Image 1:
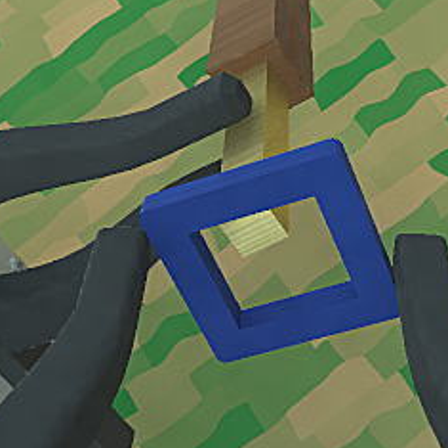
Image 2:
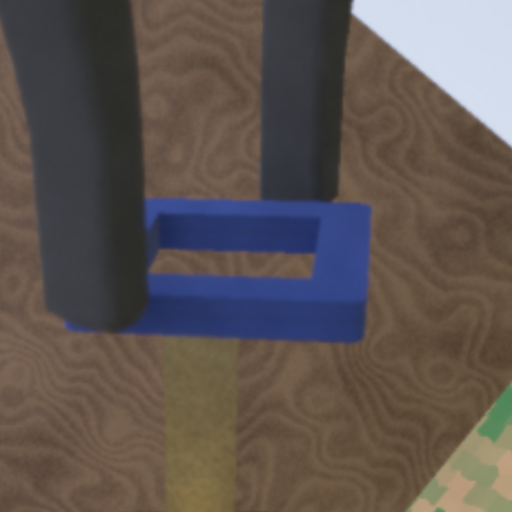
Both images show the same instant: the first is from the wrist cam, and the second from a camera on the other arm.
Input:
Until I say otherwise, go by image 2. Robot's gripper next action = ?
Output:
Twist the gripped collar 9.5 deg counterclockwise, as seen from its tail end. Then push it straight on.
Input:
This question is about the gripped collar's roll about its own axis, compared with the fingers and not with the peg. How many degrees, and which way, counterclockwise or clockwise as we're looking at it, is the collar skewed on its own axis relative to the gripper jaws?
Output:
22.5 degrees counterclockwise
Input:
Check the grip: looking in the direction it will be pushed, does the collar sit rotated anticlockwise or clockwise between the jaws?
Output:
It sits rotated anticlockwise between the jaws.
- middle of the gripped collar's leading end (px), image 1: (276, 247)
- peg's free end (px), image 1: (252, 228)
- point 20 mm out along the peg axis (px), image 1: (247, 319)
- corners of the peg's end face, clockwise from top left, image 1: (215, 220), (261, 198), (289, 236), (243, 257)
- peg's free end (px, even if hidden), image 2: (199, 310)
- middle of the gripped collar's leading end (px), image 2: (229, 281)
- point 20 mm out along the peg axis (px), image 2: (199, 123)
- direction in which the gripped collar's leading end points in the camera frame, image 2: [0.02, 0.85, 0.52]
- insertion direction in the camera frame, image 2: [0.00, 0.87, 0.50]
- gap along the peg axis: 2.4 mm
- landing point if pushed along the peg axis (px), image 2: (228, 302)
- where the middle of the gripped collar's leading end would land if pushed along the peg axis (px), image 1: (276, 237)
